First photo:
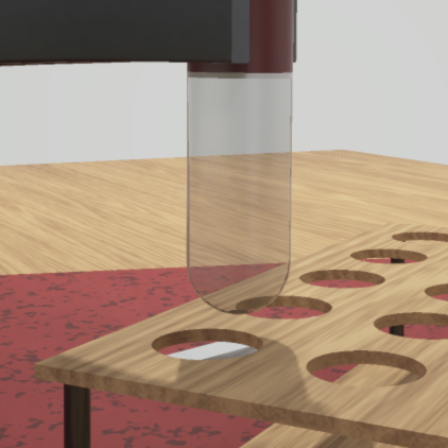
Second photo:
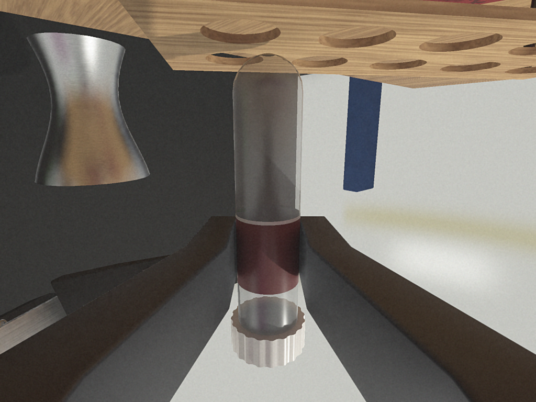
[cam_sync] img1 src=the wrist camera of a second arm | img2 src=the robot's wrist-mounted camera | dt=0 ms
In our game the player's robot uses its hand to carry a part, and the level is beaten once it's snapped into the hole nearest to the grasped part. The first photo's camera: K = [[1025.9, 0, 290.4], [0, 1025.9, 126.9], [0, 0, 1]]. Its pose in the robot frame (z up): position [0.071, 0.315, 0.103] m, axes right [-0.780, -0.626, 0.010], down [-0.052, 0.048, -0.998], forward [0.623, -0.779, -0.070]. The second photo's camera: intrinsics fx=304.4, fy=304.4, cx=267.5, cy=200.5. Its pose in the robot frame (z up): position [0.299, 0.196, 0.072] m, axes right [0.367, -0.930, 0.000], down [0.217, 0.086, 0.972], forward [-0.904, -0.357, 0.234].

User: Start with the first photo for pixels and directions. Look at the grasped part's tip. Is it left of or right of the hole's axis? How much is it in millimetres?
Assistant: 6 mm right

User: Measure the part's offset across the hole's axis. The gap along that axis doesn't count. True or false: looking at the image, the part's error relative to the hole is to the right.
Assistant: True

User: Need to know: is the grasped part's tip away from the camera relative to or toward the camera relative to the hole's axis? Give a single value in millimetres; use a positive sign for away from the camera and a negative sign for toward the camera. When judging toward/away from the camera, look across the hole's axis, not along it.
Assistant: +6

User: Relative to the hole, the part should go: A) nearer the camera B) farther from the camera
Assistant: A

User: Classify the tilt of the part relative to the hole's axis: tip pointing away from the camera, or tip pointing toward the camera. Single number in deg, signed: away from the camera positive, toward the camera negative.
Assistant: 0

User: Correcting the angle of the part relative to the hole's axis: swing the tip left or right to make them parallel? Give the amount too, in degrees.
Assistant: 0°

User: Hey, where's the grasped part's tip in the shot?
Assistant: [238, 312]

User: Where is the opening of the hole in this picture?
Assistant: [207, 343]

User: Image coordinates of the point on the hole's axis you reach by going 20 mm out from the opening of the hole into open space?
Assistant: [208, 244]

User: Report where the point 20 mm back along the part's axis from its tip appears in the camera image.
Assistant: [239, 215]

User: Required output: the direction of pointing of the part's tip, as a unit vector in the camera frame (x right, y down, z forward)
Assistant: [-0.01, 1.00, 0.07]

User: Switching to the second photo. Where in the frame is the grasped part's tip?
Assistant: [268, 54]

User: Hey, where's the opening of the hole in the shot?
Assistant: [240, 33]

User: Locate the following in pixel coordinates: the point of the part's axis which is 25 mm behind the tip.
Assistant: [268, 141]

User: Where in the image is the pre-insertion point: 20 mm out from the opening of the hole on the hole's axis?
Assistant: [242, 107]

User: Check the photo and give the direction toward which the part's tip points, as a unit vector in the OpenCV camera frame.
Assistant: [0.00, -0.97, -0.23]

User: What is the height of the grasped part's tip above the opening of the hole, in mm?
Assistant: 5

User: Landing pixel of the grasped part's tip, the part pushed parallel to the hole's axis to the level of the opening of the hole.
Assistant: [268, 36]

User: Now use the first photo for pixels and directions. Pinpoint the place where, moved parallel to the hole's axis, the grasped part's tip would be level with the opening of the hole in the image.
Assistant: [238, 335]
